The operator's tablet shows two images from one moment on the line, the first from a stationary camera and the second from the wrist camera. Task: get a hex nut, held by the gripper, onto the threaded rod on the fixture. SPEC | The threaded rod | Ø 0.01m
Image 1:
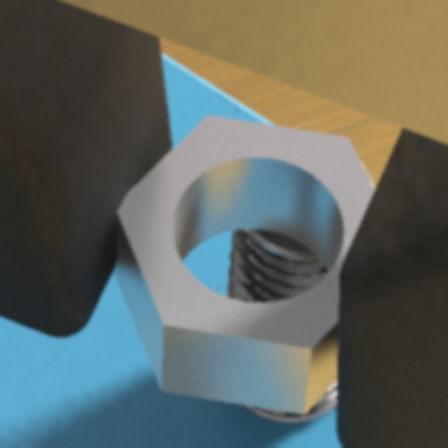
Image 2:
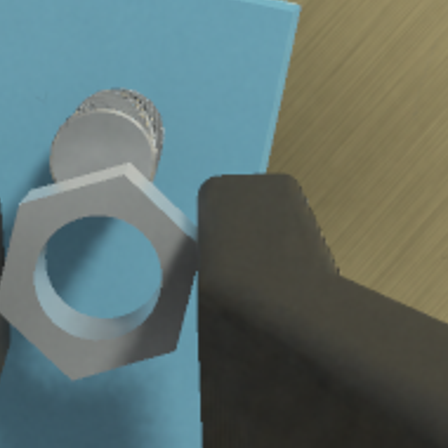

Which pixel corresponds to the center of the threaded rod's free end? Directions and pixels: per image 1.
(306, 196)

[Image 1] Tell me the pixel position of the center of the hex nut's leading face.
(253, 299)

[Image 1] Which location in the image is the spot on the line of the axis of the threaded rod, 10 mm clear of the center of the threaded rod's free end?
(315, 111)

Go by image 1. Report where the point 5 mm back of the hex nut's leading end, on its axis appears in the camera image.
(256, 258)

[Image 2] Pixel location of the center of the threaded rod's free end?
(102, 161)

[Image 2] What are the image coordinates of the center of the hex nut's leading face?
(105, 259)

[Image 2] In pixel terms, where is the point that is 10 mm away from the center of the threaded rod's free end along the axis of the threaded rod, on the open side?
(94, 176)

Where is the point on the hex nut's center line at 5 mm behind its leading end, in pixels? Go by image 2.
(101, 270)

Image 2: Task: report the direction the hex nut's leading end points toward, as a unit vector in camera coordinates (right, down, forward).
[-0.07, -0.09, 0.99]

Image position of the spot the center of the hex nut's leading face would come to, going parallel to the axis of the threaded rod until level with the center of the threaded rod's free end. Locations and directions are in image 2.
(105, 259)

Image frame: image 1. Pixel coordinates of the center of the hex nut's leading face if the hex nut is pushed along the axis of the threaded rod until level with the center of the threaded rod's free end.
(252, 300)

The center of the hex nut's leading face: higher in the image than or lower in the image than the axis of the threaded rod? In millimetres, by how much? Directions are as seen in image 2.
9.0 mm lower

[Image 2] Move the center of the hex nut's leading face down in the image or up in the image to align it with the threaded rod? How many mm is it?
9.0 mm up

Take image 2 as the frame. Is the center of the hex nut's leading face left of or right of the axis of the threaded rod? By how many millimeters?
0.1 mm right

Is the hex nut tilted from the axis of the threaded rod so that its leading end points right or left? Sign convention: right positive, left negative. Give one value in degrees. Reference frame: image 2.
0
